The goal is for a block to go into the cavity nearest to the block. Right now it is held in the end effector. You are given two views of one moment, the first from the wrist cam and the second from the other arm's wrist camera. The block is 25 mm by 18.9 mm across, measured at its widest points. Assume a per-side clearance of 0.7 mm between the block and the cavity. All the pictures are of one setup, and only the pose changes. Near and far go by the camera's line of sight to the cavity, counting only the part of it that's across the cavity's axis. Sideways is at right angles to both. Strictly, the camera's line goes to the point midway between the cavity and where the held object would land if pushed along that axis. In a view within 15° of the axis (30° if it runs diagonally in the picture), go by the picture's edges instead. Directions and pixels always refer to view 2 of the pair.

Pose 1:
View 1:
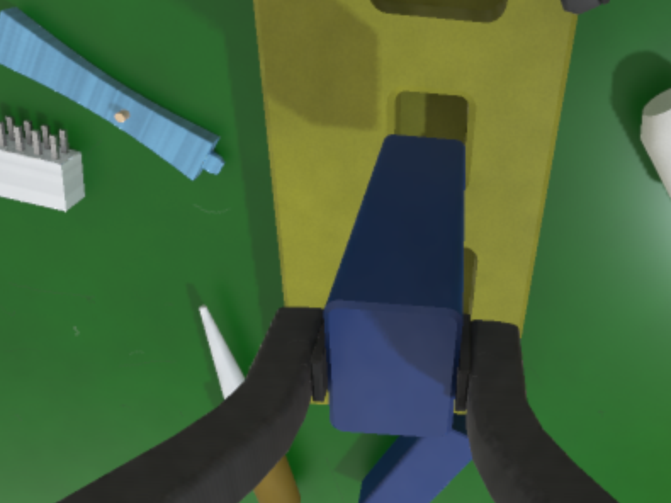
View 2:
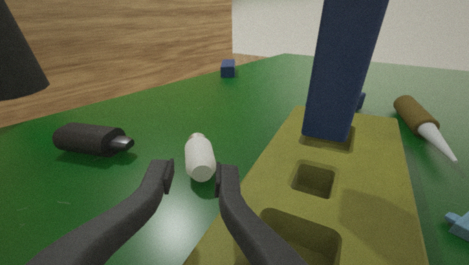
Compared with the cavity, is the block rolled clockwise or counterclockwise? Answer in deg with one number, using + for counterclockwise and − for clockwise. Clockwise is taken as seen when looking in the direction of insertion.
0

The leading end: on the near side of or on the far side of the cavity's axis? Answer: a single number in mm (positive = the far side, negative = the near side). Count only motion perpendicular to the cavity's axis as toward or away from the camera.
0.0

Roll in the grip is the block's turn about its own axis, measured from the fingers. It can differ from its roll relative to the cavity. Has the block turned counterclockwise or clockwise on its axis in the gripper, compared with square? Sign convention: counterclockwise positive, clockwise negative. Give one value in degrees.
0
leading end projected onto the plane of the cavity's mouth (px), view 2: (314, 176)
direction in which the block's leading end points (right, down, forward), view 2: [0.05, 0.83, 0.55]

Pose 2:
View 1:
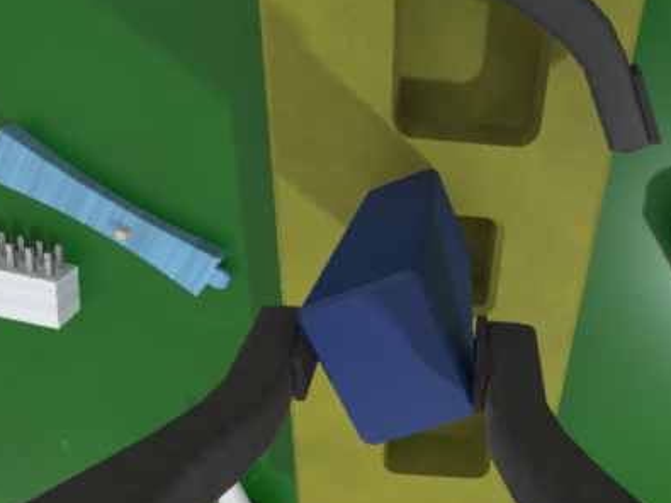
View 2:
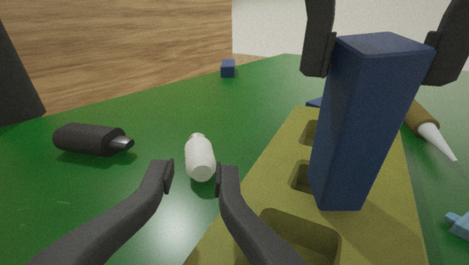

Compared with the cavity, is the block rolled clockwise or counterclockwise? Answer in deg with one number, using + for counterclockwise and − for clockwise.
25

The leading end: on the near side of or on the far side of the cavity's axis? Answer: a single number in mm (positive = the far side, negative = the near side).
-11.5

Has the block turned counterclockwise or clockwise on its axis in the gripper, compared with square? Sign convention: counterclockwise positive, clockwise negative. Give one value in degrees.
25
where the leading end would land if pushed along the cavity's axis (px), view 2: (329, 195)
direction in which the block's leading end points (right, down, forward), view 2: [0.10, 0.78, 0.62]
